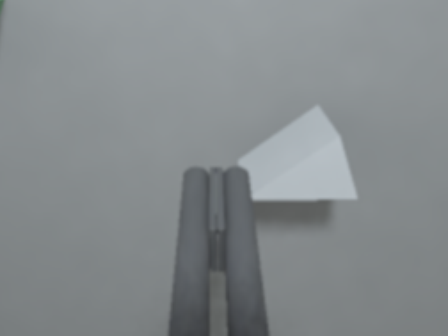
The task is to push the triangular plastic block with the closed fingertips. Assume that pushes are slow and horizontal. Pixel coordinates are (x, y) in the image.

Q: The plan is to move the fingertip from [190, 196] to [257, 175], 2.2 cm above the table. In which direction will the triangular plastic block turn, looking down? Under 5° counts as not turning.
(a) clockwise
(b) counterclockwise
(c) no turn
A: c
